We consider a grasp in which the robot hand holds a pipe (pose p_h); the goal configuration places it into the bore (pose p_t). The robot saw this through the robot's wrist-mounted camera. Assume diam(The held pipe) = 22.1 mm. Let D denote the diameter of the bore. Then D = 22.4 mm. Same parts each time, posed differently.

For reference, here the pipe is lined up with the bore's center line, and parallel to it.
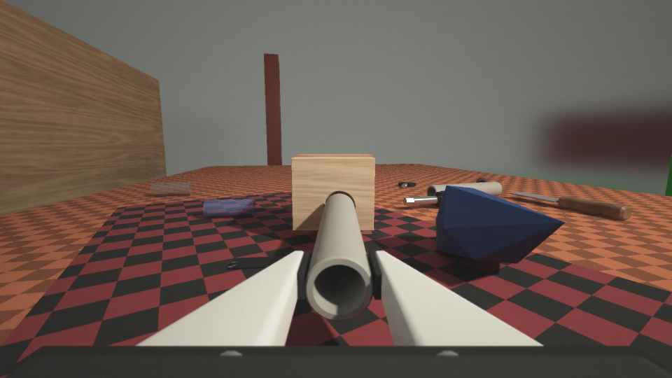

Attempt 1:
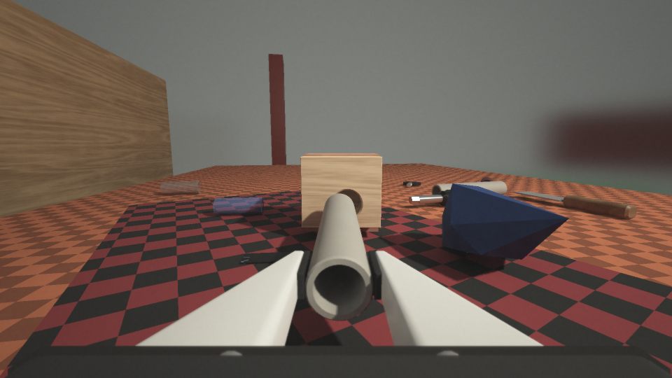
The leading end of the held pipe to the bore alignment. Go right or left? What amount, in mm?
6 mm right
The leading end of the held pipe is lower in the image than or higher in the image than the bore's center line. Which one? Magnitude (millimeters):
1 mm lower

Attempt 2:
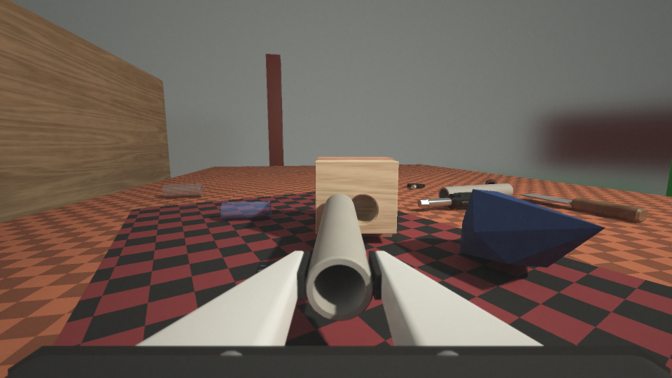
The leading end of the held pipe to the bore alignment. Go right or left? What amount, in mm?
18 mm right
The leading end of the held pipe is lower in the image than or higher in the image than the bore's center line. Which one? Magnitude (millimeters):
3 mm higher

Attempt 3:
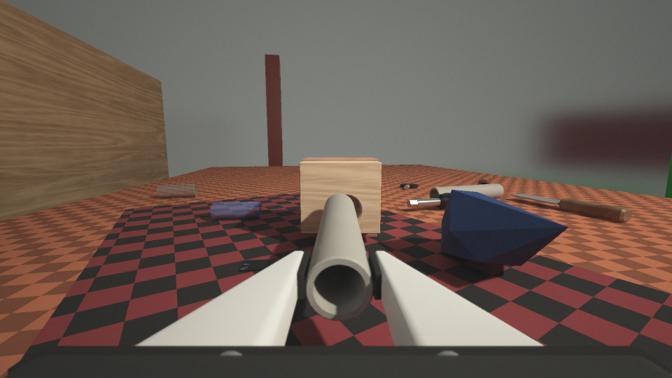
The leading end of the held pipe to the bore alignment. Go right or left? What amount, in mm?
6 mm right
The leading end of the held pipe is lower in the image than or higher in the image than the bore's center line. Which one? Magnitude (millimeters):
4 mm higher

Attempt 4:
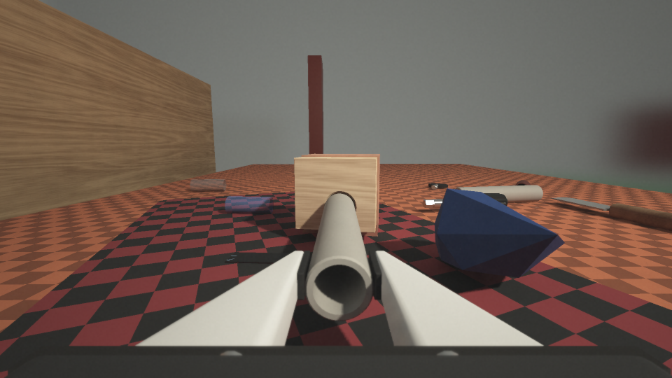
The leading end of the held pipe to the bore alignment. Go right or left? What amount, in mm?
0 mm
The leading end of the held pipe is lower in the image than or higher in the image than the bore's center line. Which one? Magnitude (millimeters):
0 mm

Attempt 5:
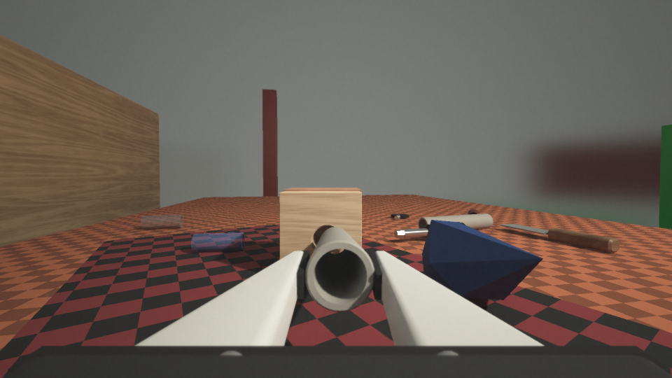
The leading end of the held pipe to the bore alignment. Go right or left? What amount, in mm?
6 mm left
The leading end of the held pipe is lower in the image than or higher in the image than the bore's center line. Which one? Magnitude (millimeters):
1 mm higher

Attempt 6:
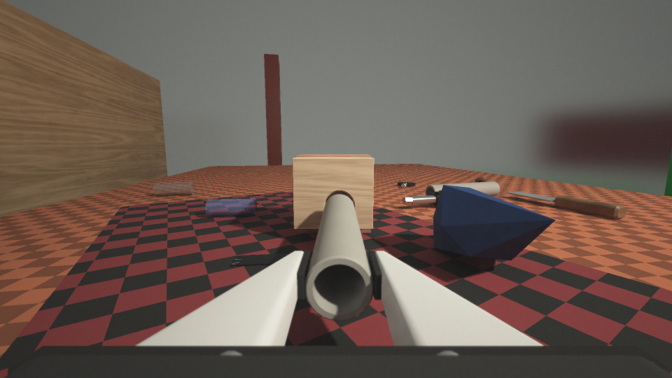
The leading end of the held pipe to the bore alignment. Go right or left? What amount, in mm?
0 mm
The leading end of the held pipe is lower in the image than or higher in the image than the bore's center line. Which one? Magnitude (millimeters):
0 mm
